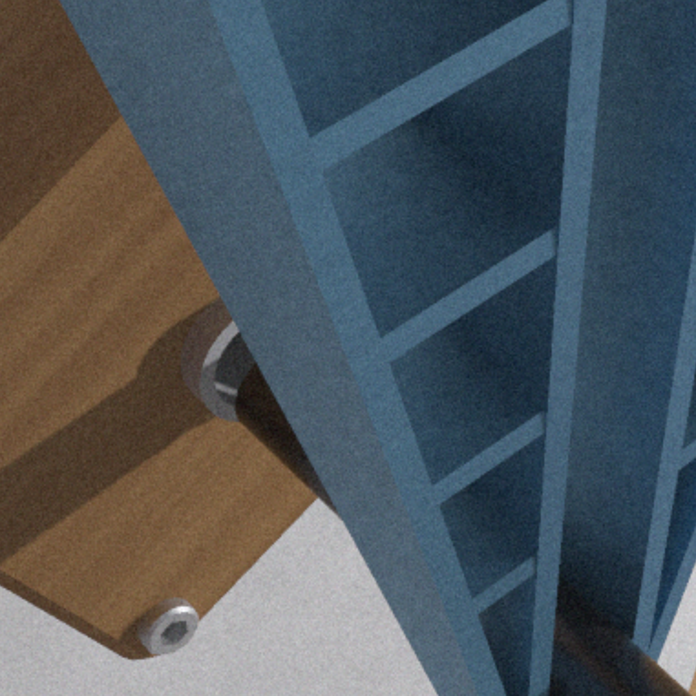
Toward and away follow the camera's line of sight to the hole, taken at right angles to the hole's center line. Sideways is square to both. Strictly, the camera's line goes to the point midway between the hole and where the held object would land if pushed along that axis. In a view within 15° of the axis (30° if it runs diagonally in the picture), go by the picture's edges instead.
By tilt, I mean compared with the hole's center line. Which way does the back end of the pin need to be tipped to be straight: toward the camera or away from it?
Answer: The back end needs to be tipped toward the camera.
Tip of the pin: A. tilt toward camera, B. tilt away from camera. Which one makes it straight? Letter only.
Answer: B
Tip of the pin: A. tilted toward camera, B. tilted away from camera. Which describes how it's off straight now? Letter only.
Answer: A
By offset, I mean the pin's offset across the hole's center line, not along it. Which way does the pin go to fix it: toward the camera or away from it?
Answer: Toward the camera, 1.1 mm.
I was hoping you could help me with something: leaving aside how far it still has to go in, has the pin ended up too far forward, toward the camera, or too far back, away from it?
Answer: back
